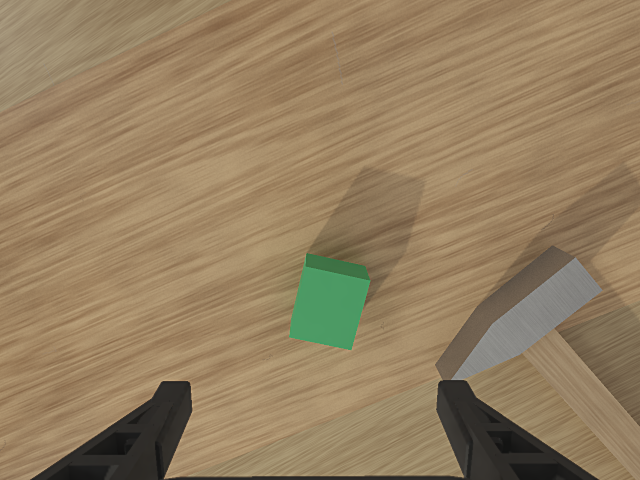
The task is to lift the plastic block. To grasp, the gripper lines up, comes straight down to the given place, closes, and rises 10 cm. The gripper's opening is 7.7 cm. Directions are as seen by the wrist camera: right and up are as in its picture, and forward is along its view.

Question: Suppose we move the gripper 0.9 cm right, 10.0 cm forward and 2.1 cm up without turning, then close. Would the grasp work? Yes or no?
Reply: Yes

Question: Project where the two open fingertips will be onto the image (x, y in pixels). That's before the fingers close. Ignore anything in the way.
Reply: (260, 293) and (407, 293)

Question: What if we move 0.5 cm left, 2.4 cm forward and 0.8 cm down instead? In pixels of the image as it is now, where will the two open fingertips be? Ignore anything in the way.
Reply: (195, 398) and (407, 397)

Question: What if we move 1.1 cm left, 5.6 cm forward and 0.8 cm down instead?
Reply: (202, 372) and (379, 372)

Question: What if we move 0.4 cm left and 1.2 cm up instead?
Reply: (178, 357) and (423, 357)

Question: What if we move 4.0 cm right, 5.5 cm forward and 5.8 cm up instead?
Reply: (318, 220) and (497, 220)

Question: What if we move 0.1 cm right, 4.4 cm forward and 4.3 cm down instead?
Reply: (223, 465) and (411, 465)

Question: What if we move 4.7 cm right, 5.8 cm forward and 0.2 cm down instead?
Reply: (336, 356) and (512, 356)

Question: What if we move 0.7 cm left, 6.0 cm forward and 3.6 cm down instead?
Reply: (214, 432) and (388, 431)

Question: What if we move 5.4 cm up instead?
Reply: (191, 224) and (436, 225)
